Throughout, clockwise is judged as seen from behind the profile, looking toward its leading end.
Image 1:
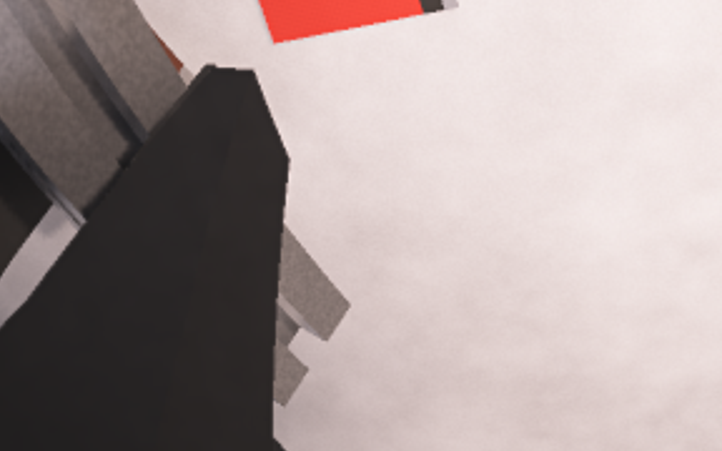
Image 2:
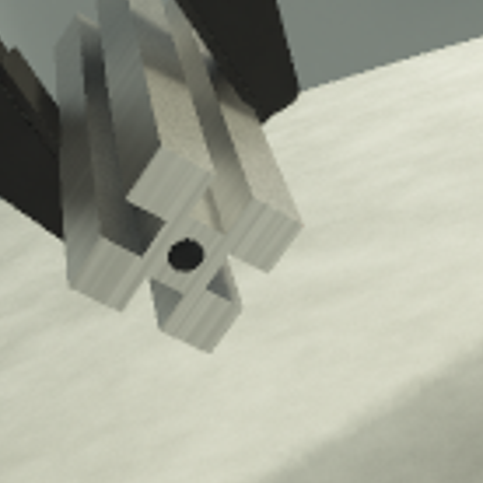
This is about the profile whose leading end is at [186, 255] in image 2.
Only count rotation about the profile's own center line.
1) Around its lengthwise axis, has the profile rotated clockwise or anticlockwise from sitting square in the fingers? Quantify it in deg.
Clockwise, 22°
